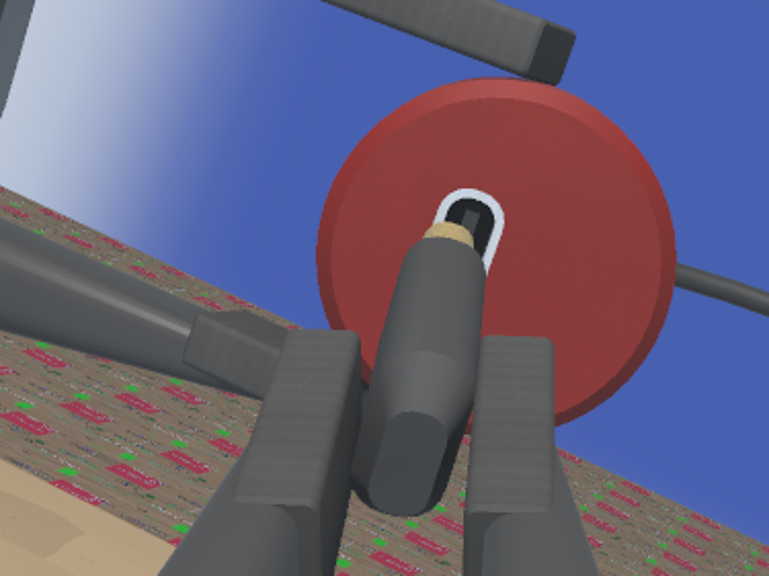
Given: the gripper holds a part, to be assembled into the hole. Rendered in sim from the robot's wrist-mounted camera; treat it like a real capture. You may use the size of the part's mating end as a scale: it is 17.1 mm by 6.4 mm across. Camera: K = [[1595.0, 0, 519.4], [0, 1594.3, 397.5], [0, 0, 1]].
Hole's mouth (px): (455, 260)
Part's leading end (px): (436, 283)
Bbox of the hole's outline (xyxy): [417, 197, 495, 323]
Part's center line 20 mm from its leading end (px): (425, 352)
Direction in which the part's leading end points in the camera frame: [0.02, -0.46, 0.89]
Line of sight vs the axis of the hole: 8 degrees
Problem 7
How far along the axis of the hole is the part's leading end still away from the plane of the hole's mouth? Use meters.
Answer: Can't tell exactly from nearly end-on: probably 0.0000 to 0.0170 m. A side view would help.
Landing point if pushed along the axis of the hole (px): (440, 269)
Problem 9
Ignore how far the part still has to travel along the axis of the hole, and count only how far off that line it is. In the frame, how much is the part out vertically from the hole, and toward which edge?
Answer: 1.2 mm, toward the bottom edge
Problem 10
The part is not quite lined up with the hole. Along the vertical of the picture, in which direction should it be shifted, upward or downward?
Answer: Upward
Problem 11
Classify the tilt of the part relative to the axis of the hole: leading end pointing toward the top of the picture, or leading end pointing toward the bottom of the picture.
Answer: Up
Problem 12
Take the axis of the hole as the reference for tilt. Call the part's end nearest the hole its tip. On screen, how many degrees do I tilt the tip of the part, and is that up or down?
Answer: 14°, down
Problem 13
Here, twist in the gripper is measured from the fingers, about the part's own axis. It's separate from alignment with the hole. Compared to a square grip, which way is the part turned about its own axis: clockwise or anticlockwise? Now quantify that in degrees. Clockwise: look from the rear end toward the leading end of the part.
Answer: 15 degrees clockwise
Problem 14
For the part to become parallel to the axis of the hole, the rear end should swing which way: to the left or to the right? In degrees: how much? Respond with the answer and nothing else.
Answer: 1 degree right
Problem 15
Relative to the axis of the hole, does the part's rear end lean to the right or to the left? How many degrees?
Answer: 1 degree left
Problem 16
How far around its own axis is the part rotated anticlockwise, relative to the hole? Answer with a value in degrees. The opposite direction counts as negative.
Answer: 3
